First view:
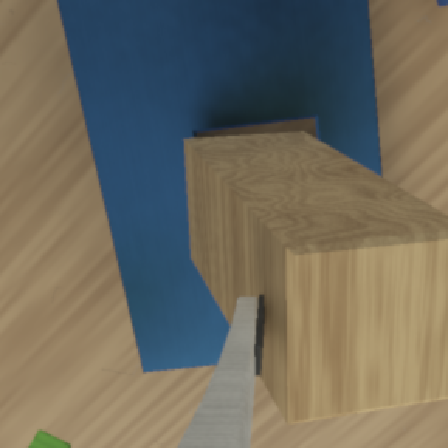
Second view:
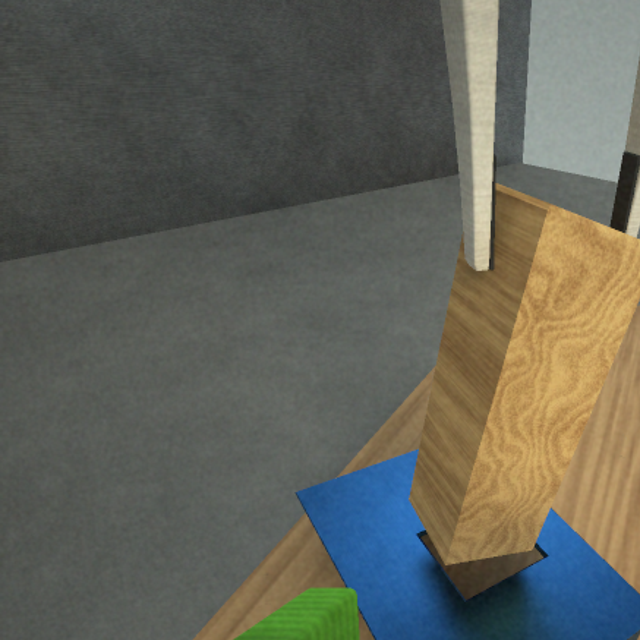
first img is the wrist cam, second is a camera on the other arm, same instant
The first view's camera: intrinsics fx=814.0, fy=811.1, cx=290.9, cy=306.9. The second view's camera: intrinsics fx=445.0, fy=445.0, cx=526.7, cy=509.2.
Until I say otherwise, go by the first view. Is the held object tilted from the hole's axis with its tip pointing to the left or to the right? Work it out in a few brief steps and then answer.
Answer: Tip at (245, 194)
50 mm back along its center line: (297, 246)
If it were straight, that would be at (234, 257)
The difference has a component of 60.1 px to the right
At about 4.28 px/mm, that's 60.1 / 4.28 = 14.0 mm
Its tail end leans asin(14.0 / 50) = 16° that way, so its tip points to the left
So: Left
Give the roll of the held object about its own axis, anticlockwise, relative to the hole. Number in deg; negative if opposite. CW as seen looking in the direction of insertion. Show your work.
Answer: Across its tip, its midline runs from (190, 198) to (298, 189)
Matched to the hole, that would run from (191, 205) to (298, 183)
So it's rolled about 7° clockwise
So: -7
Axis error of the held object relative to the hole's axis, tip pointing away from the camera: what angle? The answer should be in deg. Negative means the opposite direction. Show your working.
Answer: Tip at (245, 194)
50 mm back along its center line: (297, 246)
If it were straight, that would be at (234, 257)
The difference has a component of 16.7 px nearer to the camera
At about 3.99 px/mm, that's 16.7 / 3.99 = 4.2 mm
Its tail end leans asin(4.2 / 50) = 5° that way, so its tip points further from the camera
So: 5
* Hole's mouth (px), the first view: (263, 183)
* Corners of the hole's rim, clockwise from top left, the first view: (196, 133), (314, 118), (327, 231), (215, 244)
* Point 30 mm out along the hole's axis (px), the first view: (260, 215)
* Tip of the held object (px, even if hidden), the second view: (469, 527)
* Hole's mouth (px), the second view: (481, 544)
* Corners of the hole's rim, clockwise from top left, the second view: (419, 534), (494, 500), (545, 555), (466, 598)
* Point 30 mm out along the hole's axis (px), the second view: (482, 488)
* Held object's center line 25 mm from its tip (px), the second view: (487, 470)
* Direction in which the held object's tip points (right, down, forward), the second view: [-0.31, 0.78, 0.55]
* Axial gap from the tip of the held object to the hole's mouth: 12.1 mm
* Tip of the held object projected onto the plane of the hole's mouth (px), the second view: (470, 548)
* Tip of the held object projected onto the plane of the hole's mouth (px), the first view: (247, 182)
